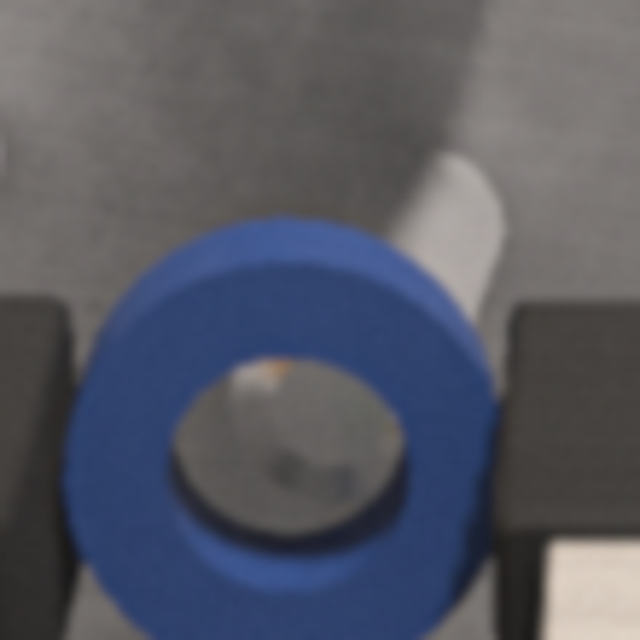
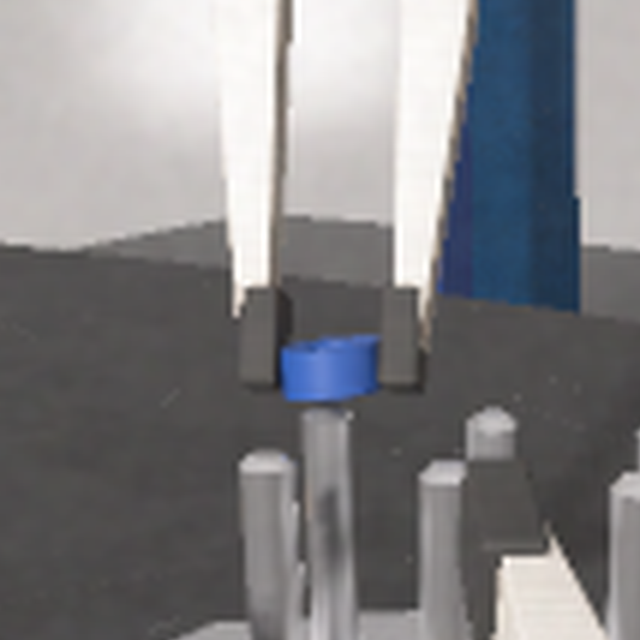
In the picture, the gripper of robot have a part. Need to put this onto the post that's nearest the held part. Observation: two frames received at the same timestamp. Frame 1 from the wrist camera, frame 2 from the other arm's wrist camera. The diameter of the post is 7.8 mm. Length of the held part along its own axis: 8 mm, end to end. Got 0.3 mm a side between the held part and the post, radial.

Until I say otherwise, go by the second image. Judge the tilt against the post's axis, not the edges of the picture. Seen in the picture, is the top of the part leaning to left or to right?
left
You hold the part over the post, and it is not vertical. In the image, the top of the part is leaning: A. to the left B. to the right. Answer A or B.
A
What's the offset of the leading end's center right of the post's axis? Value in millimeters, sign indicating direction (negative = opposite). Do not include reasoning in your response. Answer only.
+1.4
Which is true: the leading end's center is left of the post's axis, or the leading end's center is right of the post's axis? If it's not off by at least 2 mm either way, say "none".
none
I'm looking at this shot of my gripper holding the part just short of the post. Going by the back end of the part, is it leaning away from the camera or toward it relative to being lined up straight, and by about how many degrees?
Away from the camera, 6°
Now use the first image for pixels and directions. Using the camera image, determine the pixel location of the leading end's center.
[289, 422]
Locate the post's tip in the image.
[330, 408]
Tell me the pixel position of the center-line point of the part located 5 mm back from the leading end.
[289, 457]
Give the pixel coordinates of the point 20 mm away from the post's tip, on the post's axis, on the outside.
[277, 509]
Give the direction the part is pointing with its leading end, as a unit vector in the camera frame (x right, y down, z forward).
[-0.14, -0.27, 0.95]
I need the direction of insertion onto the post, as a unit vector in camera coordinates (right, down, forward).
[-0.05, -0.18, 0.98]
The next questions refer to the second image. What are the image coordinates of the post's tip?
[326, 405]
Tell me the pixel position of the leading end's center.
[335, 392]
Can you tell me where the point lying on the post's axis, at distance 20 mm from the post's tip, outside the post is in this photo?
[321, 276]
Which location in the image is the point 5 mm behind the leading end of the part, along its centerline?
[331, 360]
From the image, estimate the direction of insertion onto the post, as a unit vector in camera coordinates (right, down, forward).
[0.03, 0.94, 0.33]
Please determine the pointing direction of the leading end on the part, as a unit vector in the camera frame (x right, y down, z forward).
[0.11, 0.97, 0.24]
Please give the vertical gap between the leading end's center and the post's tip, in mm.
2.0 mm
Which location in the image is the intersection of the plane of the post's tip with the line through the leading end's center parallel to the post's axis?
[335, 405]
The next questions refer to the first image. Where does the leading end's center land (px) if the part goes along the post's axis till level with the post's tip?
[294, 413]
